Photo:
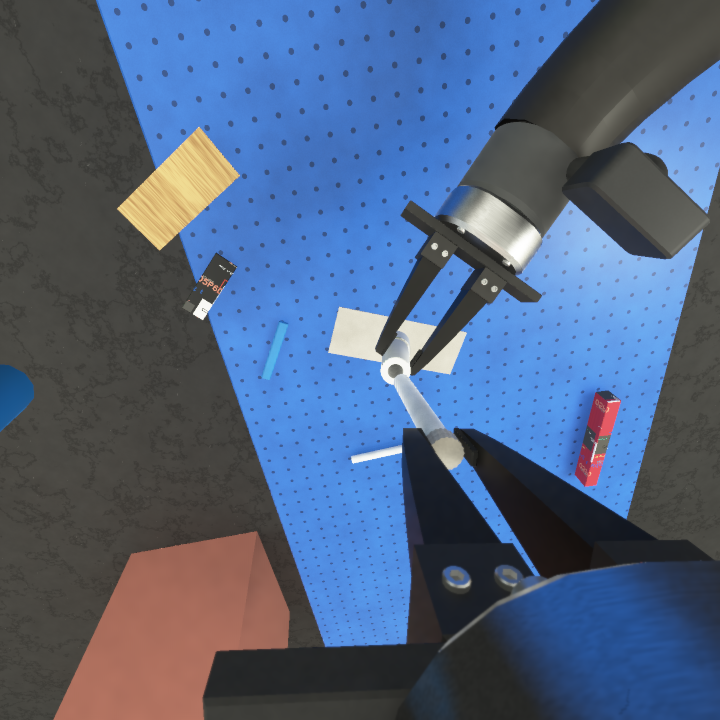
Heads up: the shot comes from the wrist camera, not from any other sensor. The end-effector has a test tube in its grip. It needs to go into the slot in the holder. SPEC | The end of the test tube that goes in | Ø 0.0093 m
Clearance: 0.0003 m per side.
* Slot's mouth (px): (395, 371)
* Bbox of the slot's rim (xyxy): [387, 363, 403, 378]
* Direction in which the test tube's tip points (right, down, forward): [-0.03, -0.19, 0.98]
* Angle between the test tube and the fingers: 3°
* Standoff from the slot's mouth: 27.7 mm
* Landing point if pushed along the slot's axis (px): (401, 364)

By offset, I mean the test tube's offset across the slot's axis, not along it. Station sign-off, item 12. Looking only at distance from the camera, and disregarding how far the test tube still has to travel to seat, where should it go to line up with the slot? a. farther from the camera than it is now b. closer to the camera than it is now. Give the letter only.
a

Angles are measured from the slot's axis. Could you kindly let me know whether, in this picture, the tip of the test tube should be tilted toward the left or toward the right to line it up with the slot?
The tip should be tilted toward the right.

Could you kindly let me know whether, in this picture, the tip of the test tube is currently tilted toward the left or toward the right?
The tip is tilted toward the left.

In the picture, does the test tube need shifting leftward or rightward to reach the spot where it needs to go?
It needs shifting leftward.

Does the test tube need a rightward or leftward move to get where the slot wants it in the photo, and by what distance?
Leftward, 3.5 mm

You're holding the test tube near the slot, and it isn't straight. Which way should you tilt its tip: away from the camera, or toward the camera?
toward
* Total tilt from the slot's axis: 11°
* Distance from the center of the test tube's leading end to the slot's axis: 5.6 mm
